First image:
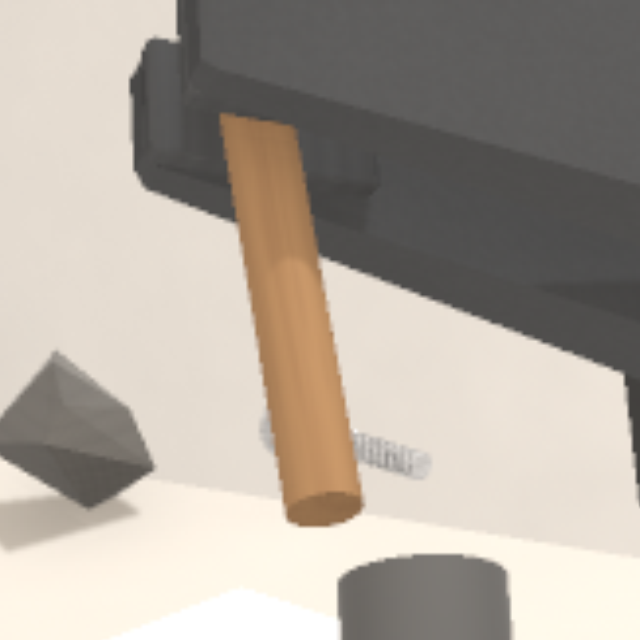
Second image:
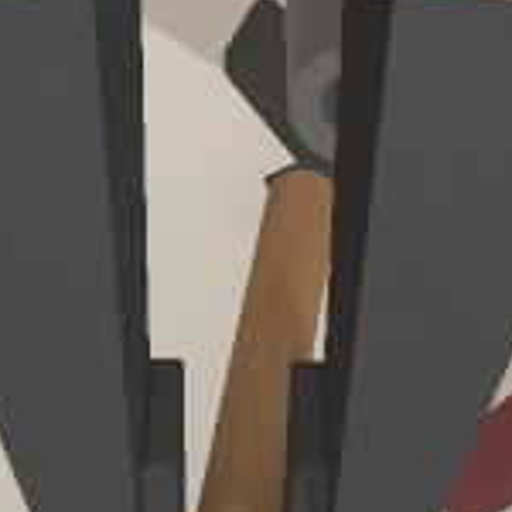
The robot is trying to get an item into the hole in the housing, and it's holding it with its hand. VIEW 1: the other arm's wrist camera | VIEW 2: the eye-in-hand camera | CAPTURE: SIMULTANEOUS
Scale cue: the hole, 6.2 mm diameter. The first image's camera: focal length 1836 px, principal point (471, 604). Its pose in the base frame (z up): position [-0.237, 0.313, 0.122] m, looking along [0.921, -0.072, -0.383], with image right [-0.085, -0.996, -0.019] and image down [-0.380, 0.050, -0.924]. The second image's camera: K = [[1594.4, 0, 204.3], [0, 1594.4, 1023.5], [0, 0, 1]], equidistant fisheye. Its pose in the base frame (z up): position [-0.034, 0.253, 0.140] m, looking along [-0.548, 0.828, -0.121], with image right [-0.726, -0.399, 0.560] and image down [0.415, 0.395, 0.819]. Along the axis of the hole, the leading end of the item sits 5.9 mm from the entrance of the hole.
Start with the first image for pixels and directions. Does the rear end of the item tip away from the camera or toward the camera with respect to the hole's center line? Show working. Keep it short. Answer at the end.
Tip at (325, 510)
30 mm back along its center line: (260, 141)
If it were straight, that would be at (305, 113)
The difference has a component of 22.0 px away from the camera
At about 7.5 px/mm, that's 22.0 / 7.5 = 2.9 mm
Its rear end leans asin(2.9 / 30) = 6° that way, so its tip points toward the camera
So: Away
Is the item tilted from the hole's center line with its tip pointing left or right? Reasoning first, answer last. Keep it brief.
Tip at (325, 510)
30 mm back along its center line: (260, 141)
If it were straight, that would be at (305, 113)
The difference has a component of 47.7 px left
At about 14.03 px/mm, that's 47.7 / 14.03 = 3.4 mm
Its rear end leans asin(3.4 / 30) = 7° that way, so its tip points right
So: Right
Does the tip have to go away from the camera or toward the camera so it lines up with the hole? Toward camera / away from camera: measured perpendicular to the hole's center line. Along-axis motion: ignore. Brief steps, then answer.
The first image: tip at (325, 510), hole at (422, 580)
The second image: tip at (303, 197), hole at (362, 106)
Let g be the gap along the axis, d the offset away from the first image's camera, and s the offset to the right in the first image
s ≈ -6.1 mm
In the first image it looks 5.1 mm out along the axis: 0.96 g - 0.3 d - 0.01 s = 5.1
In the second image it looks -4.9 mm across the axis (right is positive): -0.84 d + 0.55 s = -4.9
Solving: g = 5.8 mm, d = 1.8 mm
So: Toward
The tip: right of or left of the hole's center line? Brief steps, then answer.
Tip at (325, 510), hole at (422, 580)
Gap along the axis ≈ 5.9 mm
Pushed straight in, it lands at (329, 594)
Its miss has a component of 94.0 px left
Scale that way ≈ 15.44 px/mm
Offset = 94.0 / 15.44 = 6.1 mm
So: Left
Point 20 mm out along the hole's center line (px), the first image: (404, 300)
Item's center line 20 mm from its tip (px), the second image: (267, 378)
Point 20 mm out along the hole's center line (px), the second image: (377, 260)
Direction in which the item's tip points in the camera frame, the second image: [0.16, -0.91, 0.38]
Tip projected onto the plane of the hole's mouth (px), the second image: (302, 155)
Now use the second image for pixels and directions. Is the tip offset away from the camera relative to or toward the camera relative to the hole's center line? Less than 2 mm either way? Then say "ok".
Away
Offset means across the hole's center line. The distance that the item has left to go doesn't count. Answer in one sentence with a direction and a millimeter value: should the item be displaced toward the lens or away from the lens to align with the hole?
It should be displaced 4.2 mm toward the lens.
